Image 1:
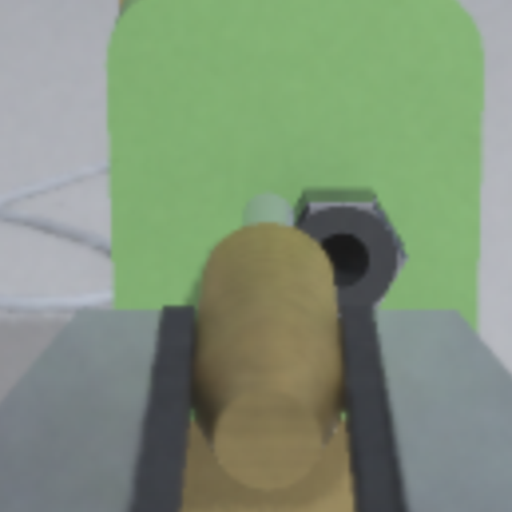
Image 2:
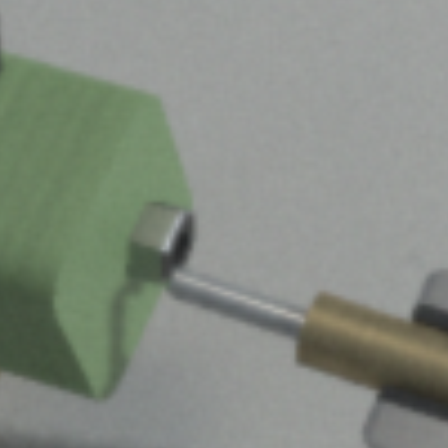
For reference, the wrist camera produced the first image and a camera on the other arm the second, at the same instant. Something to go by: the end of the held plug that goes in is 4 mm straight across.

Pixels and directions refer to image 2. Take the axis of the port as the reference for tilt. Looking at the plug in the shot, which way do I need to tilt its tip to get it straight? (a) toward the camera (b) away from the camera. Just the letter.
b
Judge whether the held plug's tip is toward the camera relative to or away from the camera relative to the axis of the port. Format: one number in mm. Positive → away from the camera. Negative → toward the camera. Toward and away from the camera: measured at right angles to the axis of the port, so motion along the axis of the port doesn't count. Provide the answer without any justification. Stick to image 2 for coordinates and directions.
-6
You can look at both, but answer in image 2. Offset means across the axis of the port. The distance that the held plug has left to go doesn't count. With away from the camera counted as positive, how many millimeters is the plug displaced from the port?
-6 mm
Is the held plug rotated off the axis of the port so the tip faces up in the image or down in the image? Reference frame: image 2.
up
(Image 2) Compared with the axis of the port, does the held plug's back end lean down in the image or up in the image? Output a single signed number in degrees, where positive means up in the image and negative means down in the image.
-2
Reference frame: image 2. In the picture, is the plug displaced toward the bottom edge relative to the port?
Yes
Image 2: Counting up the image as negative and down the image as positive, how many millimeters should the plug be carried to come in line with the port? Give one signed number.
-4 mm
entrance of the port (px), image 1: (341, 260)
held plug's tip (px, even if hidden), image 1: (267, 216)
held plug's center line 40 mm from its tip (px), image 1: (267, 400)
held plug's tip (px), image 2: (171, 280)
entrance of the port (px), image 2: (180, 249)
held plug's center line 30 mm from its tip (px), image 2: (403, 359)
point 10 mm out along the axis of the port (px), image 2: (255, 271)
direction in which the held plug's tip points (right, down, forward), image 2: [-0.94, -0.31, 0.12]
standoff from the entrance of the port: 2 mm
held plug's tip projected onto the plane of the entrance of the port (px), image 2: (155, 275)
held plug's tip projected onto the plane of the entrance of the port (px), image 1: (267, 210)
